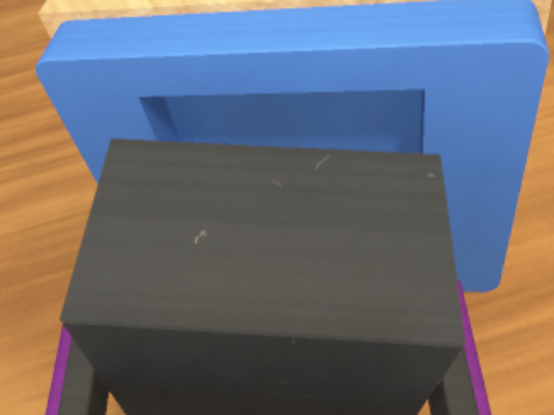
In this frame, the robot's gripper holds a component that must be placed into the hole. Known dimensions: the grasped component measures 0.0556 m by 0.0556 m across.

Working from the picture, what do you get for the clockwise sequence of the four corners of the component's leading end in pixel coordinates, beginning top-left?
(111, 137), (440, 153), (390, 294), (158, 280)
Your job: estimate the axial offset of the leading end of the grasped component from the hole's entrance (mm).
15.2 mm
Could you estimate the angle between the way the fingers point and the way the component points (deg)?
5.0°
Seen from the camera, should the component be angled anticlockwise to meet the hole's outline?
Yes
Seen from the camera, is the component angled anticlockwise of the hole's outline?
No
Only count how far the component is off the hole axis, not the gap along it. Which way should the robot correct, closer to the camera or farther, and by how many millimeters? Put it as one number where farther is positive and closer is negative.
+4.3 mm
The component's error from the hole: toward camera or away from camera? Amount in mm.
Toward camera, 4.3 mm.
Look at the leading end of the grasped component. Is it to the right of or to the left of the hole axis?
left
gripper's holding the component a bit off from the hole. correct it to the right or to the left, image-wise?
to the right
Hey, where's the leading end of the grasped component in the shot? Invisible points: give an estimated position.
(273, 228)
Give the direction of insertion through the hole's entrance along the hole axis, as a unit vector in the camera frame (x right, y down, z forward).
[0.13, -0.73, 0.67]
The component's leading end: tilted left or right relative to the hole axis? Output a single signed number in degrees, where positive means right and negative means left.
-4.0
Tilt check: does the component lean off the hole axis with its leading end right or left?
left
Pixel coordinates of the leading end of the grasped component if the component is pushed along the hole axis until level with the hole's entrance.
(282, 171)
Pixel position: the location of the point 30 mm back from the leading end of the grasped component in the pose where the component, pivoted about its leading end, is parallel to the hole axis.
(252, 373)
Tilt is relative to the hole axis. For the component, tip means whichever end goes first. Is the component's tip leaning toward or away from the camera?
It's leaning toward the camera.
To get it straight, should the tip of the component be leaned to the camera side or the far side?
Lean it 4.1° to the far side.
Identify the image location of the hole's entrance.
(293, 185)
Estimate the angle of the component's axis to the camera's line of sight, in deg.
59.9°
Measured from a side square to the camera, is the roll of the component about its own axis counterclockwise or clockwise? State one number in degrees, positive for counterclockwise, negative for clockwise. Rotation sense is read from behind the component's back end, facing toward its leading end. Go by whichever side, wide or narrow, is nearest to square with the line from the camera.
1.9
